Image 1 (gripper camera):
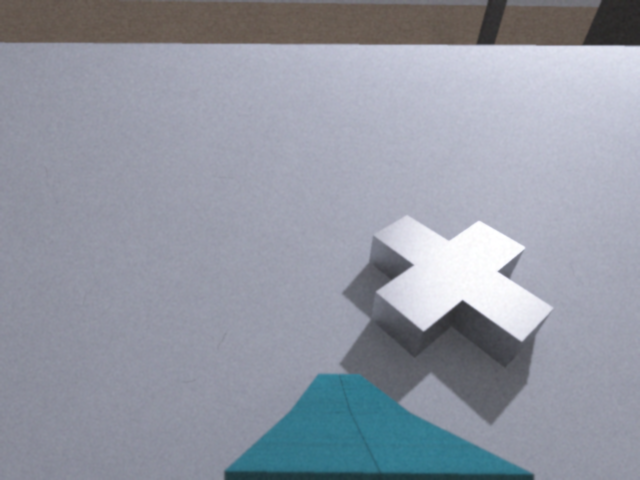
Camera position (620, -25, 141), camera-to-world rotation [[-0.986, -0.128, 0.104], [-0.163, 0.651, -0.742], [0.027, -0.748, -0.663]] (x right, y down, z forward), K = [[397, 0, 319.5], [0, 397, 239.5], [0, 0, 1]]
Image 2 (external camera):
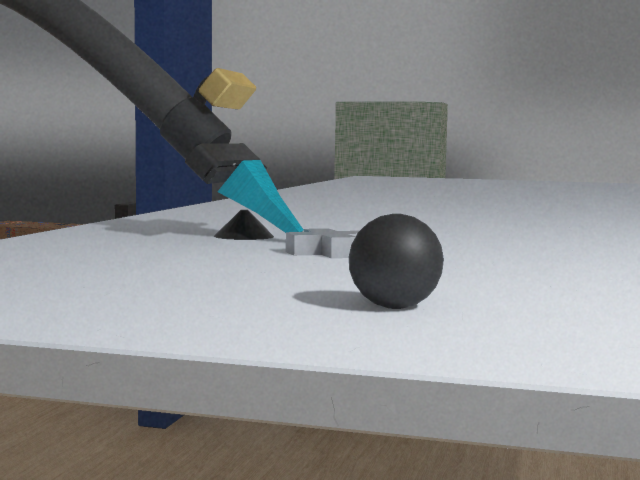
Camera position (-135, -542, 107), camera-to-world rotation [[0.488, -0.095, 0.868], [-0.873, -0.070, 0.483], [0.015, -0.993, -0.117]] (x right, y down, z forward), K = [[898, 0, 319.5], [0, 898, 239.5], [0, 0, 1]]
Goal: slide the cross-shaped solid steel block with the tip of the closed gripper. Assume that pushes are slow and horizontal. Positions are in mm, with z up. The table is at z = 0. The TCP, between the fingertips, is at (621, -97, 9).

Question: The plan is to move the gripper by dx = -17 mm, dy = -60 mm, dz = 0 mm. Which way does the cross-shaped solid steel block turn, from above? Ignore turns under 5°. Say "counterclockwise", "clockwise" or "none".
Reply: clockwise
